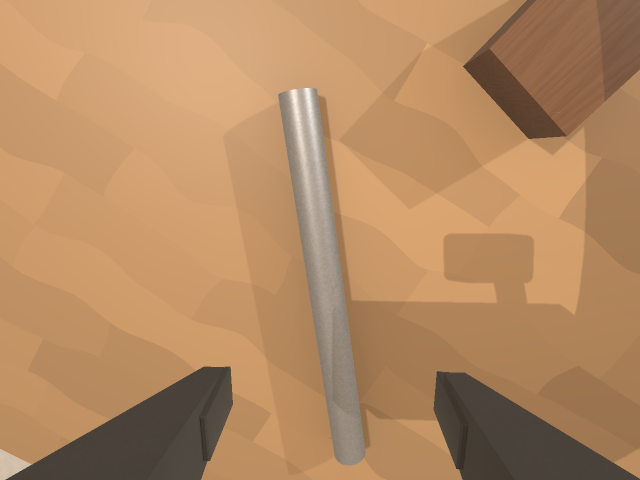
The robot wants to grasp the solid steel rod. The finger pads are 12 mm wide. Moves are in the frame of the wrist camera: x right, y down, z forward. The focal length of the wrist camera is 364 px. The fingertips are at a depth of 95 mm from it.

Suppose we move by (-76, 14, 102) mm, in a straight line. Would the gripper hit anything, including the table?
No

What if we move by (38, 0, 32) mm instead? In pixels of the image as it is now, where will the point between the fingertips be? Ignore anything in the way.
(436, 350)
